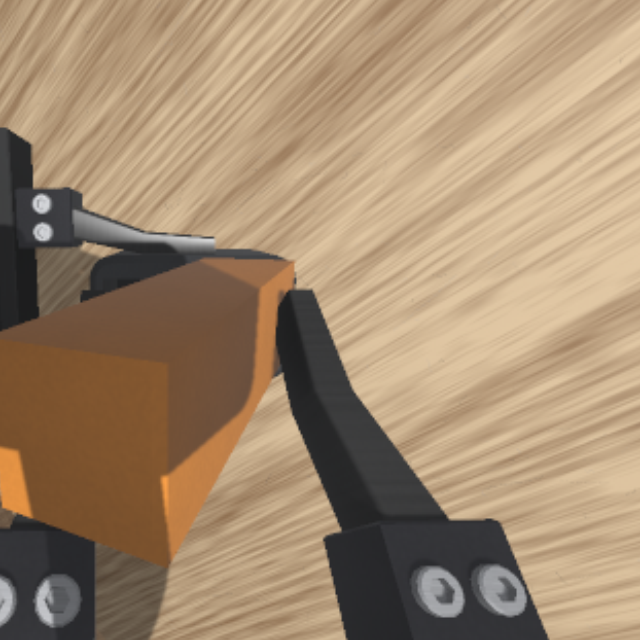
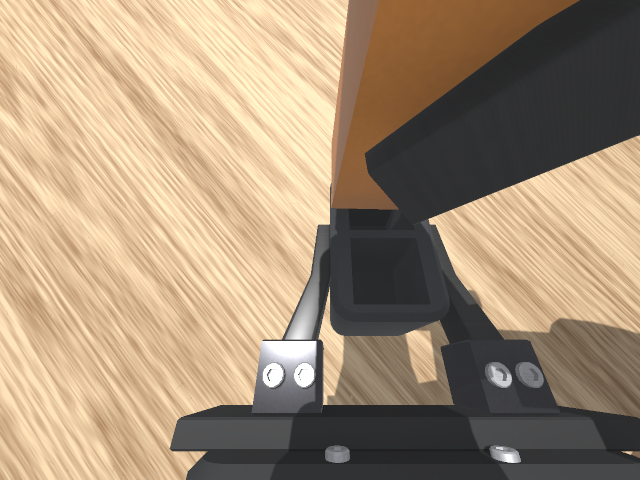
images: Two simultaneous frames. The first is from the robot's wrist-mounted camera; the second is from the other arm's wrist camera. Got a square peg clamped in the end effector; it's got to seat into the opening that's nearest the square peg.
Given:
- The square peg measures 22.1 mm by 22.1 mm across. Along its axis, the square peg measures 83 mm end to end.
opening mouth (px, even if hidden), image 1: (231, 319)
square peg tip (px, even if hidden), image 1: (247, 301)
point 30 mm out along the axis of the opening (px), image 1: (246, 344)
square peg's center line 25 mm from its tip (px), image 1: (219, 324)
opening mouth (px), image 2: (378, 204)
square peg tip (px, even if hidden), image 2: (364, 177)
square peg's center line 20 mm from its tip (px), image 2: (381, 143)
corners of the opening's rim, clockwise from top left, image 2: (347, 181), (403, 181), (414, 229), (349, 229)
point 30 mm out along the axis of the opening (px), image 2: (401, 129)
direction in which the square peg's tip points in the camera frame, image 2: [-0.05, 0.14, 0.99]
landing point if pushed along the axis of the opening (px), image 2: (360, 198)
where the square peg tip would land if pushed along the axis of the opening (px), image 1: (241, 295)

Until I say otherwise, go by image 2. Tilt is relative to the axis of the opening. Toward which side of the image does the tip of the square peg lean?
Left

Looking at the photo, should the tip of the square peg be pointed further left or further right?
It should be pointed further right.

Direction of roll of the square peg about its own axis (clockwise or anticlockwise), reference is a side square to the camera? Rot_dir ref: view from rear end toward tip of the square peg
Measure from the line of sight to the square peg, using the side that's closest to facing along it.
anticlockwise

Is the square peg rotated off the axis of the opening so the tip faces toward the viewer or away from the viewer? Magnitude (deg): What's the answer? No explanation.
19 deg away

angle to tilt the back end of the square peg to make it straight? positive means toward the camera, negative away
-19°

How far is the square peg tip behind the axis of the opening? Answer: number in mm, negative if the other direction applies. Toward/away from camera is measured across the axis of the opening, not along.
0.5

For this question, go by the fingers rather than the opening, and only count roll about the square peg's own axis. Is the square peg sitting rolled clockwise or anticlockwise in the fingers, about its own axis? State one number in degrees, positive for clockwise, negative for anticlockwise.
-2

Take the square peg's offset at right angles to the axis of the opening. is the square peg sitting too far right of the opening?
no

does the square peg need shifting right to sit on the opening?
yes

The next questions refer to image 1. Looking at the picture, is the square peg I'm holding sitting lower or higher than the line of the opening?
higher

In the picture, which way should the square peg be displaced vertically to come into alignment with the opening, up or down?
Down
